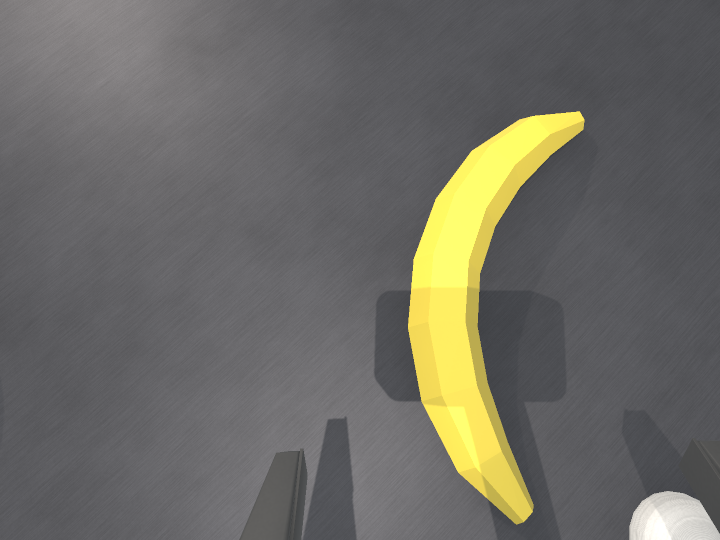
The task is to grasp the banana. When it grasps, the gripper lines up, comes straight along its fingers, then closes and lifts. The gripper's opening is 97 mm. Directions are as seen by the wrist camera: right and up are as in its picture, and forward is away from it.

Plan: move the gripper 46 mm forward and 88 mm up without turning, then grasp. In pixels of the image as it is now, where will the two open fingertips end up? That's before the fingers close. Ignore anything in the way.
(320, 161) and (598, 150)

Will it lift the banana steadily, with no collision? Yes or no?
No
